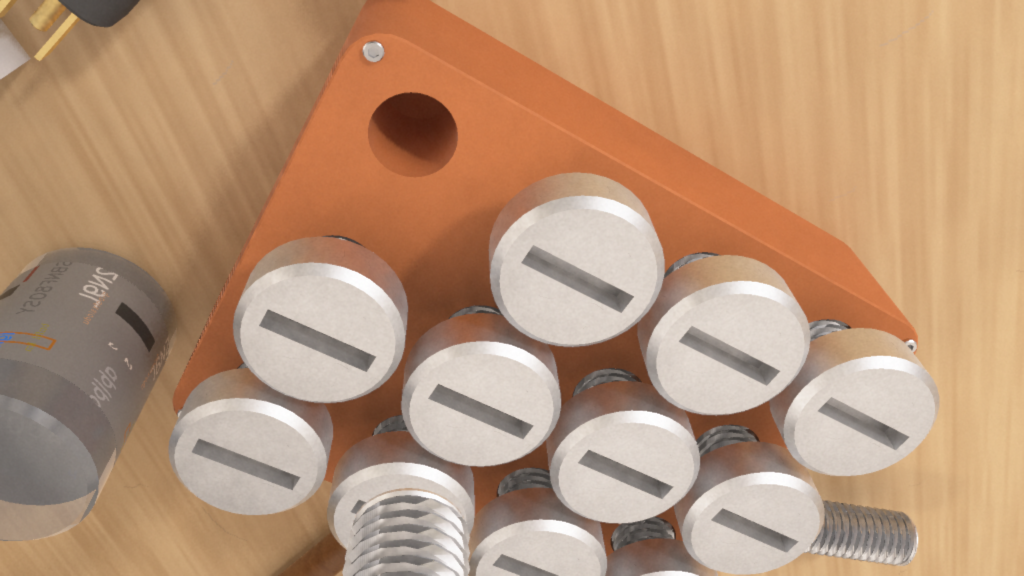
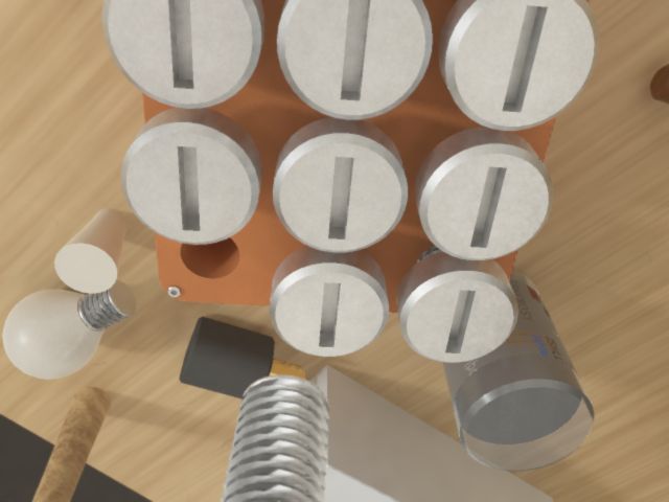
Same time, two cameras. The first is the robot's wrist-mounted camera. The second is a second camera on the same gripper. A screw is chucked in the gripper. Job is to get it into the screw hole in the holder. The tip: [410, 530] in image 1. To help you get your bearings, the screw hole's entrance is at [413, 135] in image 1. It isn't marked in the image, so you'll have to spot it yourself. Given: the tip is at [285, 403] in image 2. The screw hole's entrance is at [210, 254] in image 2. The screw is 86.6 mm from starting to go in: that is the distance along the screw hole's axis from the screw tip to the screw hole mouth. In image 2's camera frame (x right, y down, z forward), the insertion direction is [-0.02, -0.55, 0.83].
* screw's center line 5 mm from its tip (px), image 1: [408, 552]
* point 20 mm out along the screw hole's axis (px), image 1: [408, 170]
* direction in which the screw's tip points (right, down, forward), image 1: [-0.04, -0.47, 0.88]
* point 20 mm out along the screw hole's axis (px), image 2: [200, 288]
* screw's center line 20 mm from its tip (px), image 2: [275, 482]
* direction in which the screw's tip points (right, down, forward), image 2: [0.04, -0.57, 0.82]
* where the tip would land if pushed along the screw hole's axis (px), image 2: [297, 210]
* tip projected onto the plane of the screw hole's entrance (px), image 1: [428, 270]
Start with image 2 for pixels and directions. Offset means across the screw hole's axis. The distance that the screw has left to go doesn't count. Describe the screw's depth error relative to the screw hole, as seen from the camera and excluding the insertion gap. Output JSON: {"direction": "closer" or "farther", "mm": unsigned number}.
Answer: {"direction": "closer", "mm": 23.9}
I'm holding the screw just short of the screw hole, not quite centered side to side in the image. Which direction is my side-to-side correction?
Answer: Leftward.
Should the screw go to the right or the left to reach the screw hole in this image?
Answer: The left
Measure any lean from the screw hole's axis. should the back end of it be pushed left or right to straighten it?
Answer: right
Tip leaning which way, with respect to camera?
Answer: Toward the camera.
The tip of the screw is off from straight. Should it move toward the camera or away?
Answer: away
